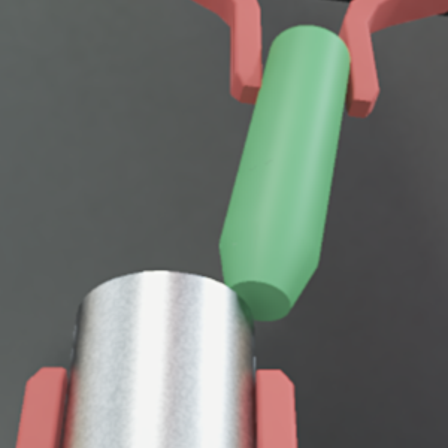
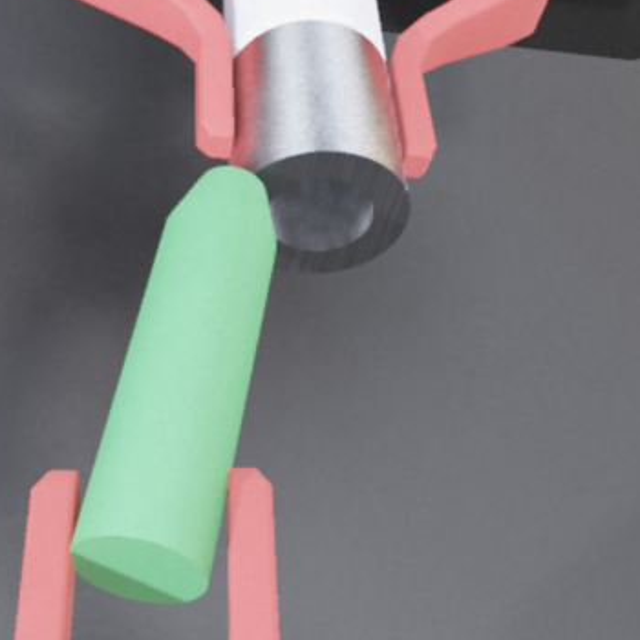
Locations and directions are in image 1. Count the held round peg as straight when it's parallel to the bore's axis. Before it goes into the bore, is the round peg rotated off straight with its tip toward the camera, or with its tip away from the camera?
It's rotated with its tip toward the camera.
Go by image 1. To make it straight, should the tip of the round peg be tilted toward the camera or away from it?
The tip should be tilted 1.9° away from the camera.
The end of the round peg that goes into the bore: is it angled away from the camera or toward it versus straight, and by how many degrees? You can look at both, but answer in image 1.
Toward the camera, 1.9°
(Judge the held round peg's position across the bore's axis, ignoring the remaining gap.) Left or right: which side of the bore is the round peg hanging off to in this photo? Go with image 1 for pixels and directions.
right
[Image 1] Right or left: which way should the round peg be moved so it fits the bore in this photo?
left
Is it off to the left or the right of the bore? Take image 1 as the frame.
right
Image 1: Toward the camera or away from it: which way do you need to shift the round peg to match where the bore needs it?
Away
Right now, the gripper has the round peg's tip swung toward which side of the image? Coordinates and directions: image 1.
Left
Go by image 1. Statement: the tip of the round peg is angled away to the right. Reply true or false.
false
